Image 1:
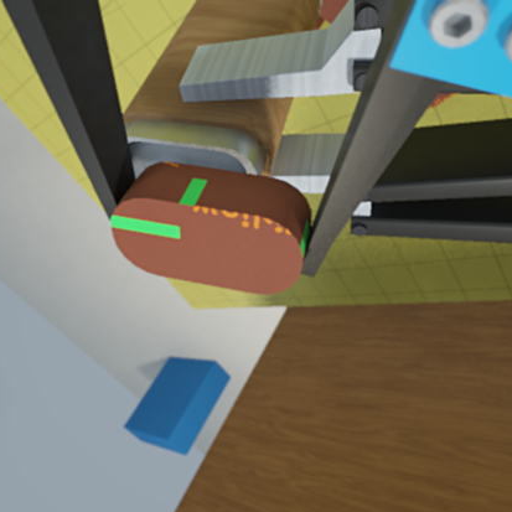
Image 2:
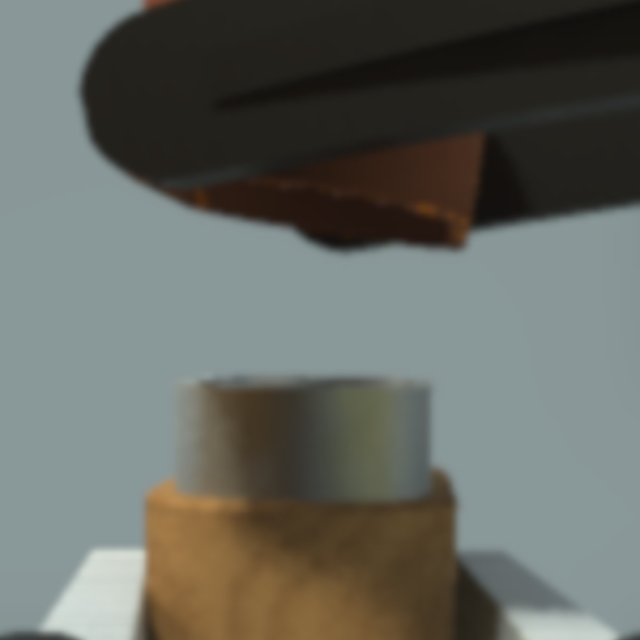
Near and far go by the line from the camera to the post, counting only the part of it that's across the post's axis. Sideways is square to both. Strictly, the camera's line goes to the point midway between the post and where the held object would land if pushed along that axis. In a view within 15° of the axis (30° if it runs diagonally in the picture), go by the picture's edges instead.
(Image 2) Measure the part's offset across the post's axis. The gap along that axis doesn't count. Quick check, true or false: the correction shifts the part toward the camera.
False
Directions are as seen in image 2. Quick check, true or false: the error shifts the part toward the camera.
True
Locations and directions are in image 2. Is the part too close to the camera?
Yes.
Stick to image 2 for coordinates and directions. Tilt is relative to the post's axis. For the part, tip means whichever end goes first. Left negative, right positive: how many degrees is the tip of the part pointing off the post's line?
-8.3°
